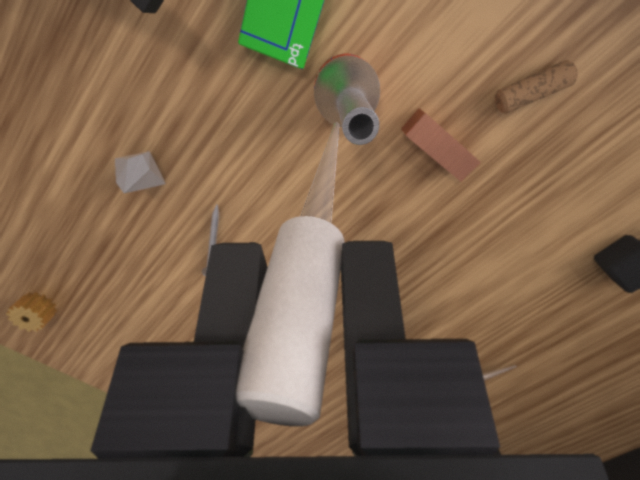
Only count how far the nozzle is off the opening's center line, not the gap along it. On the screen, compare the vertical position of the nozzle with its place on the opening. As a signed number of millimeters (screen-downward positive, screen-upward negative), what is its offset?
-5 mm
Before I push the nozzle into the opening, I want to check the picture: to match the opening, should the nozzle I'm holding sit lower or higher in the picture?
lower
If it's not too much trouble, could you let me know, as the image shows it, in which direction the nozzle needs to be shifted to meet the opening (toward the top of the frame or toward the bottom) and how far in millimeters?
Toward the bottom of the frame, 5 mm
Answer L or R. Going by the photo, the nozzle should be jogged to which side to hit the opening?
R
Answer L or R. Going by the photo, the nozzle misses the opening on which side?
L
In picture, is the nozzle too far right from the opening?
No
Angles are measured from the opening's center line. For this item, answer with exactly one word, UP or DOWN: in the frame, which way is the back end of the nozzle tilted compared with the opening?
DOWN
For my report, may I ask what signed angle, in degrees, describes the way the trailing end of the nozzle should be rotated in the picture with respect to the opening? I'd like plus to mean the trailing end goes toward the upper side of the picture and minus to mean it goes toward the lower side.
+18°
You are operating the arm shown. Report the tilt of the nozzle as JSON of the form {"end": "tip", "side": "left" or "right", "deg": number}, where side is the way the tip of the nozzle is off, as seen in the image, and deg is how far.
{"end": "tip", "side": "right", "deg": 9}
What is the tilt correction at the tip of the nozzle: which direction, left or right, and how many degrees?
Left, 9°
